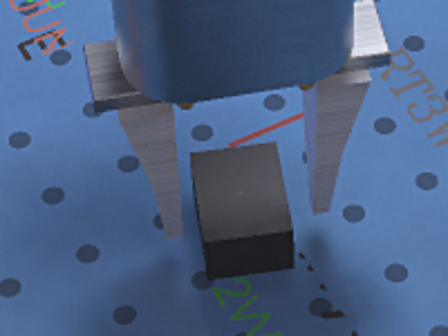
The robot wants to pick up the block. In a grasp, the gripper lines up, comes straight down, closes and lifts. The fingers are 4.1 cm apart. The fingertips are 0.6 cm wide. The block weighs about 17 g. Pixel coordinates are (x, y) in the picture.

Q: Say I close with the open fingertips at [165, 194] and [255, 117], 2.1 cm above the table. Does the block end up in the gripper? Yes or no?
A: No
